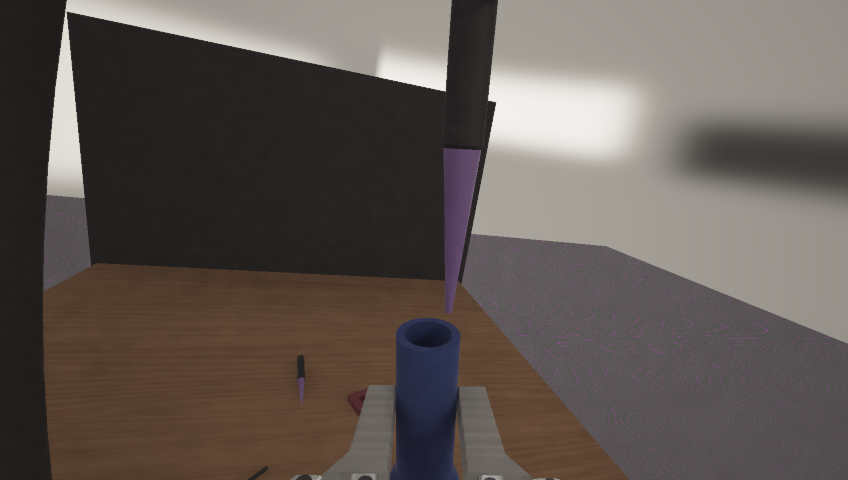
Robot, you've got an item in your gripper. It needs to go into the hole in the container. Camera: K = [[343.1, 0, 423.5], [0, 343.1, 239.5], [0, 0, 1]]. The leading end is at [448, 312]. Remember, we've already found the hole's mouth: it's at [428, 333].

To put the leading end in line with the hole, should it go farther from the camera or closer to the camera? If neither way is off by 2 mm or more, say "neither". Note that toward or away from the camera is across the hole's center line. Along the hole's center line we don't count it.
closer
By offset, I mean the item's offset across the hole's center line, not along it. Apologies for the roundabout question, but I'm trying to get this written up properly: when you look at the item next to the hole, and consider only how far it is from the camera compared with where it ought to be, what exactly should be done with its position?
Move it closer to the camera
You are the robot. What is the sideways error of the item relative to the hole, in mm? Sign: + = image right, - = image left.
+6.5 mm
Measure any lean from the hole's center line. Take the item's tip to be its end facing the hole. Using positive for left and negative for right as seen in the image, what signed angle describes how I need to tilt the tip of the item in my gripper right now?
-2.0°
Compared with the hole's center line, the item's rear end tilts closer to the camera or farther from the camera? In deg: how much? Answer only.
farther, 0.4 degrees
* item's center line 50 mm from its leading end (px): [461, 160]
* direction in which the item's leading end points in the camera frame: [-0.06, 0.96, 0.27]
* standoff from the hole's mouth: 4.9 mm
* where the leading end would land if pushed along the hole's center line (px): [447, 325]
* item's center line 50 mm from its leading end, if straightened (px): [455, 160]
